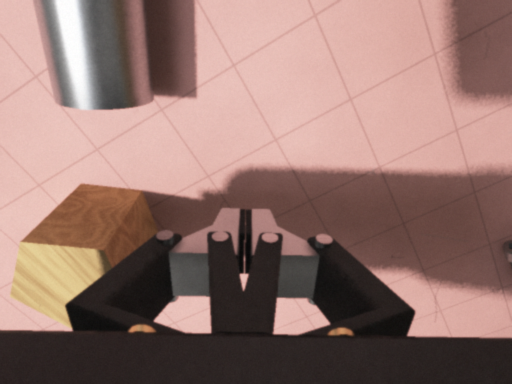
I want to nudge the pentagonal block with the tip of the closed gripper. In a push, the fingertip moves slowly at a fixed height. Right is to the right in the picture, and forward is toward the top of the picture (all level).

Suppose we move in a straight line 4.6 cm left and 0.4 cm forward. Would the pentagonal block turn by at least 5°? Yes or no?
Yes
